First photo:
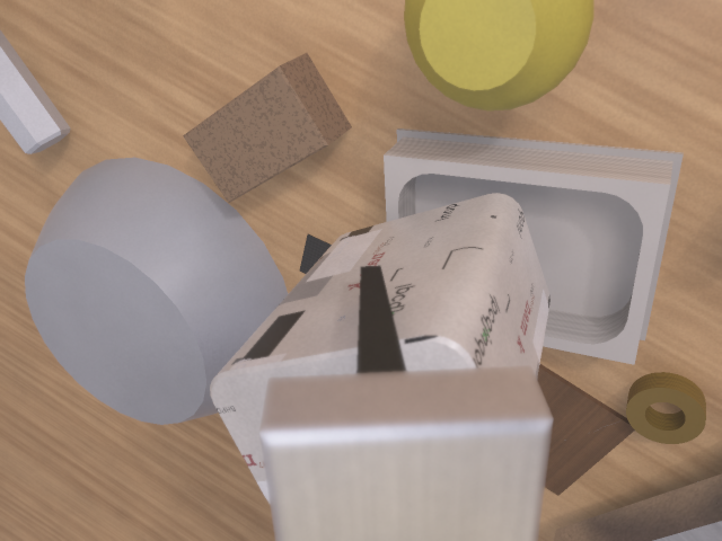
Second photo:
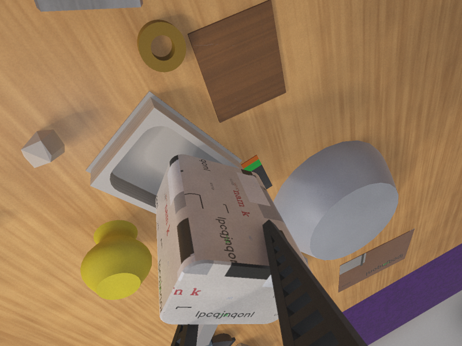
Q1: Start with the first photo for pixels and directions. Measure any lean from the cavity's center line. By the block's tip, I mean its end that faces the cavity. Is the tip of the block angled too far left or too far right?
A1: Too far left
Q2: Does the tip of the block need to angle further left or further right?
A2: Further right
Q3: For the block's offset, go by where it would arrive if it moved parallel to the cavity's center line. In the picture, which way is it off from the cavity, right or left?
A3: left
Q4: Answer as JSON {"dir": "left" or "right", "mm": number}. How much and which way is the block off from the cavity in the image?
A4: {"dir": "left", "mm": 15}
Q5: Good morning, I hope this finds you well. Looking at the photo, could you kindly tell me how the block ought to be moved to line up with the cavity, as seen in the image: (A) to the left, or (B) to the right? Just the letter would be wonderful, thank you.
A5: B
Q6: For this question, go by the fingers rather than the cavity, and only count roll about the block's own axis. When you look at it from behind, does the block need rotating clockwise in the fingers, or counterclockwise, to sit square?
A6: clockwise
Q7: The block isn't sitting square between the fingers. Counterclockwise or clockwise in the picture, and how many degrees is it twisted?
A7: Counterclockwise, 21°
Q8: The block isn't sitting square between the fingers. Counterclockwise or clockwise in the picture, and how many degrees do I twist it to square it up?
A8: Clockwise, 21°
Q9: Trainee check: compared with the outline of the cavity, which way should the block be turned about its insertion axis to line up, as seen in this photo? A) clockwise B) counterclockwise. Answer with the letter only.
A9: A
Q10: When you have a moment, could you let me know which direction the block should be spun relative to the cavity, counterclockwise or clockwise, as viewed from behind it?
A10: Clockwise
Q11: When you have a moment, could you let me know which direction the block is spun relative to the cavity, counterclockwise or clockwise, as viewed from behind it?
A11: Counterclockwise
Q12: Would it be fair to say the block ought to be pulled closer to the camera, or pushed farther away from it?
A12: pulled
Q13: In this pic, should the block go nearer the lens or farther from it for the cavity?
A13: Nearer
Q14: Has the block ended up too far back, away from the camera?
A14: Yes
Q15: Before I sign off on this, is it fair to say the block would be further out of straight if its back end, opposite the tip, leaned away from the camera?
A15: No
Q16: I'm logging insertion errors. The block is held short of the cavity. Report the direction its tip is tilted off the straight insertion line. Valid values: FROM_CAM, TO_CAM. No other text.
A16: FROM_CAM
